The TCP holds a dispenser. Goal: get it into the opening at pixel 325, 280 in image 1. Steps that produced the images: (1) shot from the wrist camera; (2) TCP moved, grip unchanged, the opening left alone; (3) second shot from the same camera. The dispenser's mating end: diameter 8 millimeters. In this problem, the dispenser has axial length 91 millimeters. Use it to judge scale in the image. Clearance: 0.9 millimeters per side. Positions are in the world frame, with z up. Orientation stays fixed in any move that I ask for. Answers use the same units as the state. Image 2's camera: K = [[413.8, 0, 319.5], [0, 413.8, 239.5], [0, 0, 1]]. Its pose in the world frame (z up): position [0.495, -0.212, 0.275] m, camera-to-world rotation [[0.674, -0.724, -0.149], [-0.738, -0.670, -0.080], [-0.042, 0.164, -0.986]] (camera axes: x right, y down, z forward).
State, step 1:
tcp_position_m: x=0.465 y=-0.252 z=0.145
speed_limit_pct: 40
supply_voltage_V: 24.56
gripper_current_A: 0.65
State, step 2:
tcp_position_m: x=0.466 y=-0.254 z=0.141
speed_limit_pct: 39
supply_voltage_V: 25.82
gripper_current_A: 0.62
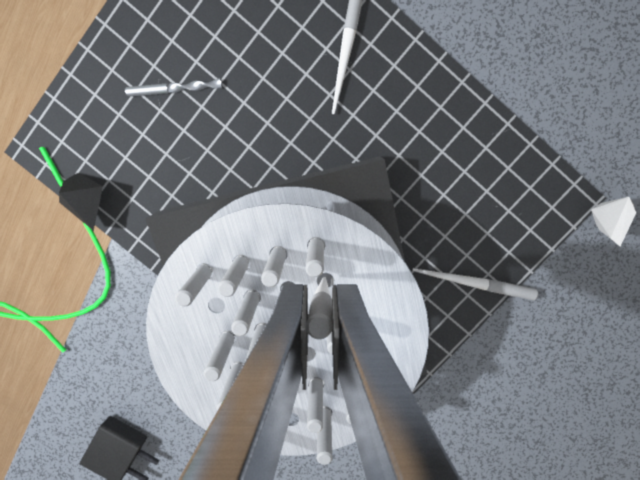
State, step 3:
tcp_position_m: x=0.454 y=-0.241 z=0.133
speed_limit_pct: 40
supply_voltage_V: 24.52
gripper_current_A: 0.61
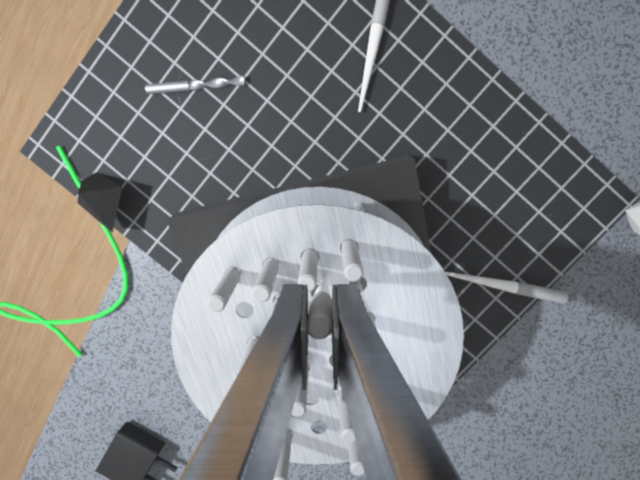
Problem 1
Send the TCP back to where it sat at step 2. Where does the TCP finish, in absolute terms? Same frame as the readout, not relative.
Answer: x=0.466 y=-0.254 z=0.141
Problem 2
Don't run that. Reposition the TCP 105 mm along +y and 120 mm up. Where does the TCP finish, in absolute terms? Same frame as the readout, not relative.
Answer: x=0.454 y=-0.136 z=0.253
